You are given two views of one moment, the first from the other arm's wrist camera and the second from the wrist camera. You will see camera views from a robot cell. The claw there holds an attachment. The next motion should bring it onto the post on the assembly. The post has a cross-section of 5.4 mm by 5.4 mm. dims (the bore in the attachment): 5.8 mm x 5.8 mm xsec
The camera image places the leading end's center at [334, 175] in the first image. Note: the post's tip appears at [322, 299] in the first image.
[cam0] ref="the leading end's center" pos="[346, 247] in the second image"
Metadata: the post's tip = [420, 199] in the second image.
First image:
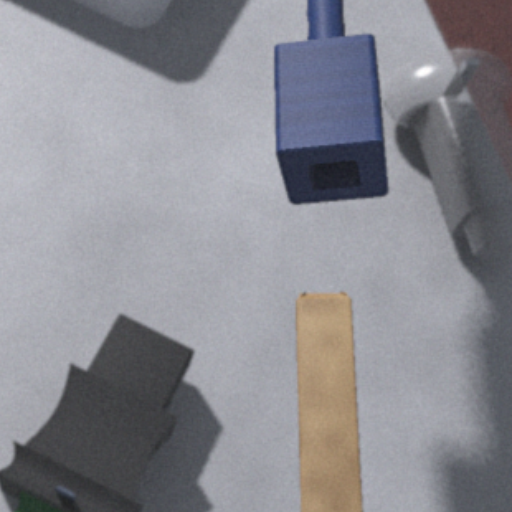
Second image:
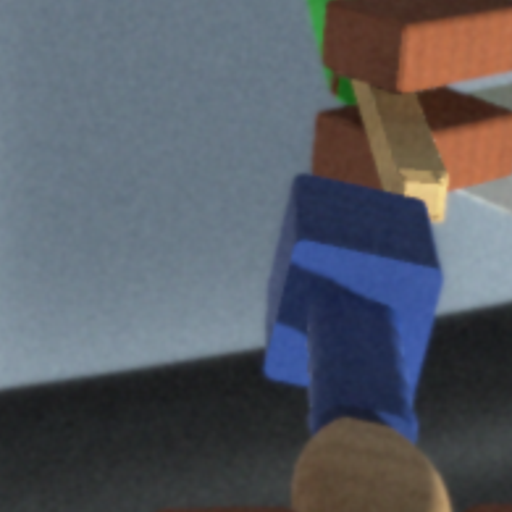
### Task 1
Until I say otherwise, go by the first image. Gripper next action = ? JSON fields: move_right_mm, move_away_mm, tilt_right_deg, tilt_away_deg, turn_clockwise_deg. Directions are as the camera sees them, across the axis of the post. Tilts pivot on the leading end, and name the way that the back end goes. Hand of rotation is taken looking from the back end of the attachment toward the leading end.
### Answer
{"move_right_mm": -1.8, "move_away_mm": -9.6, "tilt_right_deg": 0, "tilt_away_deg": -3, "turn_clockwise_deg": -8}
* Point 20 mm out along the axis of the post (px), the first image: [315, 128]
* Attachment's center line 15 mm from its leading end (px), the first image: [328, 73]
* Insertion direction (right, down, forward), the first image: [0.01, 0.89, -0.46]
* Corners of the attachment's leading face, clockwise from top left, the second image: [294, 169], [429, 199], [396, 324], [264, 295]
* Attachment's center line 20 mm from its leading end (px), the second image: [355, 350]
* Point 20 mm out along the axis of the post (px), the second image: [449, 281]
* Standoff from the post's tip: 19.5 mm
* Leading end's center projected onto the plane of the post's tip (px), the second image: [330, 171]
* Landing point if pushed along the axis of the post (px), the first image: [341, 333]
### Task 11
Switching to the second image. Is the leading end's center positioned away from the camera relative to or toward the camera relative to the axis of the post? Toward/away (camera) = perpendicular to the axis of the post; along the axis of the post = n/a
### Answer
Toward
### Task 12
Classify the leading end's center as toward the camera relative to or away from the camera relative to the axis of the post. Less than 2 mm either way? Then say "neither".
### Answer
Toward
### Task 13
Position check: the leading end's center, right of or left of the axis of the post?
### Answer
Left
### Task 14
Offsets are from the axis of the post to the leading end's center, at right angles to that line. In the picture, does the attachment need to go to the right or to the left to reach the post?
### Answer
It needs to go to the right.
